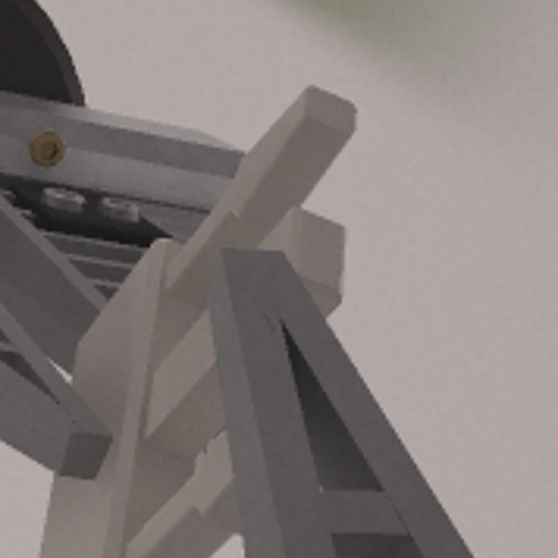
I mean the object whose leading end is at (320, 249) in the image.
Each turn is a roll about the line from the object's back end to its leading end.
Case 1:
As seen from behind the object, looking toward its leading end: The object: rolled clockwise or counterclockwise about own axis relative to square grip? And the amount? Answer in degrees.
counterclockwise, 16°
